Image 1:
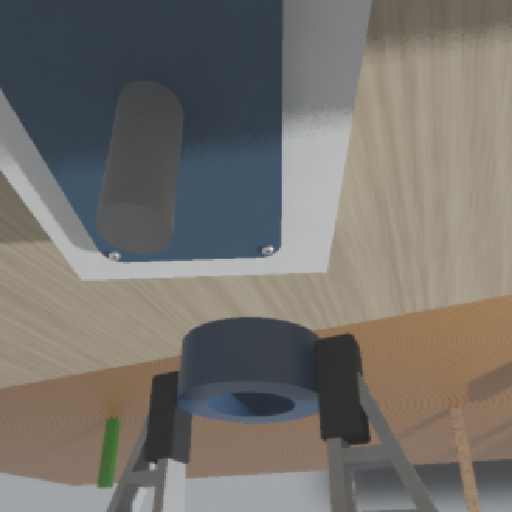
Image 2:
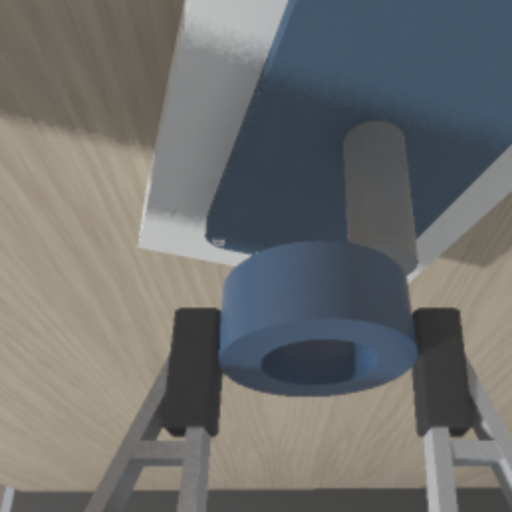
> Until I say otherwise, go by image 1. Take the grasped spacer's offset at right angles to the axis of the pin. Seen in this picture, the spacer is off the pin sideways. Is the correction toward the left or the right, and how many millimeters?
Toward the left, 29.3 mm
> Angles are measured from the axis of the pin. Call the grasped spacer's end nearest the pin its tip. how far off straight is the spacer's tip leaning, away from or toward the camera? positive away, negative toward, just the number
-2.1°
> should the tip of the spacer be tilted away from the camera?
yes
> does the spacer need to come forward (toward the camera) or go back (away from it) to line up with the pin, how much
forward, 11.8 mm
